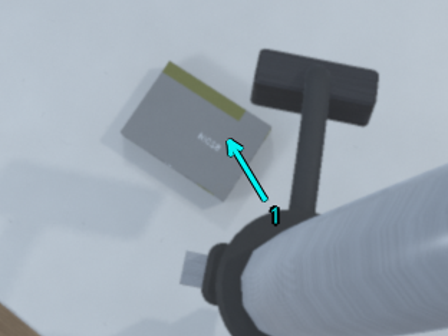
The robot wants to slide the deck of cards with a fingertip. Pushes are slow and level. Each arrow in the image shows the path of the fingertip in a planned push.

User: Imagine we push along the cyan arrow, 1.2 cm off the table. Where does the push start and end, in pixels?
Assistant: From [264, 199] to [229, 141]

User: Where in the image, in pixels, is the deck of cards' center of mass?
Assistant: [196, 131]

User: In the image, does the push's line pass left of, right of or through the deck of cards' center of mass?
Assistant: Right of it

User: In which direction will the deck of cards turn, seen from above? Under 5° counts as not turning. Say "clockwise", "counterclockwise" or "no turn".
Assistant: counterclockwise
